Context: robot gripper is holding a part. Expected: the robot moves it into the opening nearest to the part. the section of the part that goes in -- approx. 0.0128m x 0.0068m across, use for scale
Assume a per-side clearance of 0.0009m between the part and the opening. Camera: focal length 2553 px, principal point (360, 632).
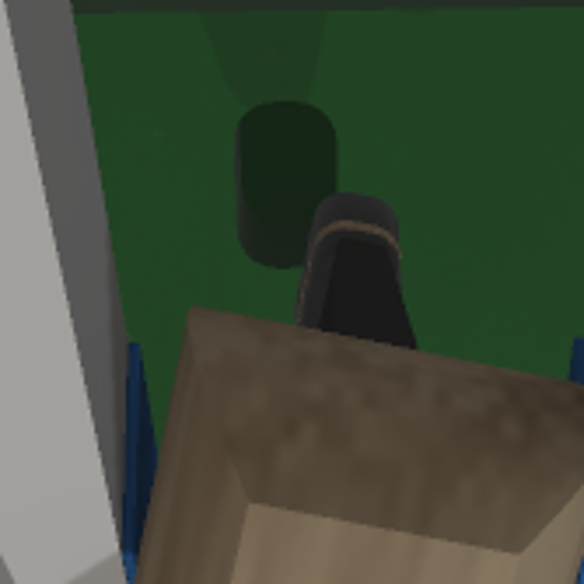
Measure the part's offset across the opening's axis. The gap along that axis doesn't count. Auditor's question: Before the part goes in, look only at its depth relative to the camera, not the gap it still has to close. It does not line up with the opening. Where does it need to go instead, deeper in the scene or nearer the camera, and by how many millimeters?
Nearer the camera, 3 mm

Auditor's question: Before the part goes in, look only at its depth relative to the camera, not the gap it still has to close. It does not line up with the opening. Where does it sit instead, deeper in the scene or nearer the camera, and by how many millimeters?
Deeper in the scene, 3 mm

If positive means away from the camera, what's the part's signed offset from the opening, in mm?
+3 mm

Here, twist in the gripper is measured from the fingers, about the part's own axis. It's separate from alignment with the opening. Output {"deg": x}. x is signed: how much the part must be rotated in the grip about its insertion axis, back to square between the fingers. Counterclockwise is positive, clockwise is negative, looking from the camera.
{"deg": 13}

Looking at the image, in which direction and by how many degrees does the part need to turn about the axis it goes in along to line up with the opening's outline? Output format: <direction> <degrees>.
counterclockwise 13

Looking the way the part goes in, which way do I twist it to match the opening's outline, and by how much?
Counterclockwise, 13°

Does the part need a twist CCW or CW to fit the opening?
It needs a 13° twist CCW.

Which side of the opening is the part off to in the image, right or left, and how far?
Right, 5 mm
